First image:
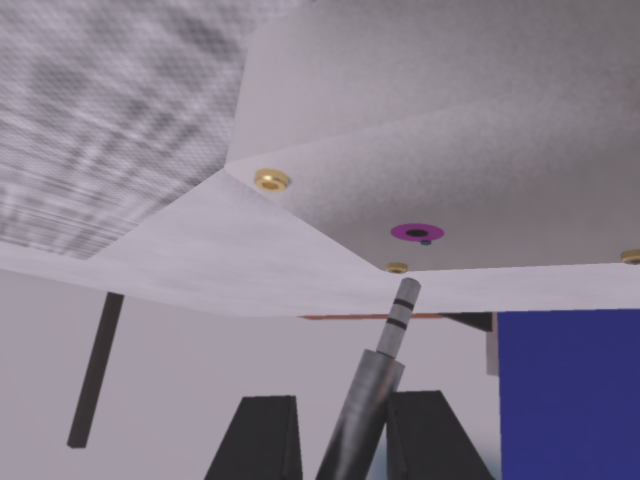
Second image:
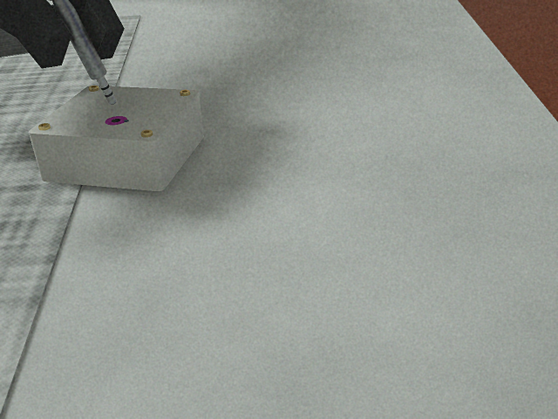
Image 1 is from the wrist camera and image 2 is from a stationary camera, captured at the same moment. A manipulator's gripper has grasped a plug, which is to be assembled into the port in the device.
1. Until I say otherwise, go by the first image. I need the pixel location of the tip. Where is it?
(412, 280)
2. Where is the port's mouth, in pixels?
(417, 233)
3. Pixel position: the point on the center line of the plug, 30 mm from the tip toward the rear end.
(348, 457)
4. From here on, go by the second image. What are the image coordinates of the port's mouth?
(116, 120)
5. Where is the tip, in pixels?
(113, 102)
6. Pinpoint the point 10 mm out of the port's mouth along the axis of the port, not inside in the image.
(111, 98)
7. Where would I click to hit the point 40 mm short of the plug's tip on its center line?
(67, 15)
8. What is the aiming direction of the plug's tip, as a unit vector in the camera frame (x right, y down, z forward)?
[0.25, 0.69, 0.68]
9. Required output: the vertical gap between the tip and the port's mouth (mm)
8.4 mm
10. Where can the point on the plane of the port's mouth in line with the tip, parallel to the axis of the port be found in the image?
(117, 121)
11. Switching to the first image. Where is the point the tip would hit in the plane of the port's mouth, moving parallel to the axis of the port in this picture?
(414, 234)
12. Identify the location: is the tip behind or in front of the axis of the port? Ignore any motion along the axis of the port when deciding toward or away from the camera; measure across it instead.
Behind
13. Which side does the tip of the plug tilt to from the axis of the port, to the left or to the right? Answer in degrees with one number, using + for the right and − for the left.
17
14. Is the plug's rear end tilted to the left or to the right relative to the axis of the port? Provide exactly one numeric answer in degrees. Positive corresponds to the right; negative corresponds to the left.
-17
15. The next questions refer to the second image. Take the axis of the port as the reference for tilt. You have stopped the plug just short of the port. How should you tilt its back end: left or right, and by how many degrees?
Right, 15°
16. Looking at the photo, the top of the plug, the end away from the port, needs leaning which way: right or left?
right
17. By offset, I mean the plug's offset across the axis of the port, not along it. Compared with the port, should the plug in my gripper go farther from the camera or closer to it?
It should go farther from the camera.
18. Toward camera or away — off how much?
1.1 mm toward the camera.
